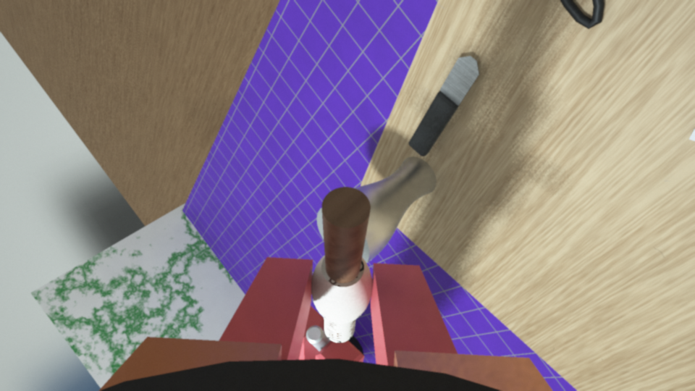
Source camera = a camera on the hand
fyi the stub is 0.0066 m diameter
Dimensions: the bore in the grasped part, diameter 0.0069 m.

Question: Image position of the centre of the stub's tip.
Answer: (314, 333)
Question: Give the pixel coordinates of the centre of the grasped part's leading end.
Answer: (339, 327)
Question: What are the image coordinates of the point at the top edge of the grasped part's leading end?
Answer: (339, 313)
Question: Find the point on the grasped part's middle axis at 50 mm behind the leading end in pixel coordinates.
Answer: (342, 267)
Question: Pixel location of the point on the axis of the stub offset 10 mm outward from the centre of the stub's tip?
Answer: (308, 327)
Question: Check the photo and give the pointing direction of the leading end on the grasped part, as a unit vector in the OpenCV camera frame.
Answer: [-0.03, 0.56, 0.83]
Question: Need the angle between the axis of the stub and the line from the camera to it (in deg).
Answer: 17°
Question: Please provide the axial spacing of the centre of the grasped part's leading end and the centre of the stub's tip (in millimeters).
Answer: 6.5 mm
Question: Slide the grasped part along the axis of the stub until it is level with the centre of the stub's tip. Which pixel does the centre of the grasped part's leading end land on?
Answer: (342, 331)
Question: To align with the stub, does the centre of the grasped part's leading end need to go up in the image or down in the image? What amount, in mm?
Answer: Down, 0.5 mm
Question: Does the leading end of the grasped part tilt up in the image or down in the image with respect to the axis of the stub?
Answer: Down
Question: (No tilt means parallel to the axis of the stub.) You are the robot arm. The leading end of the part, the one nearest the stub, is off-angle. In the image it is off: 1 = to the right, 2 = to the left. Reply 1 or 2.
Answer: 2
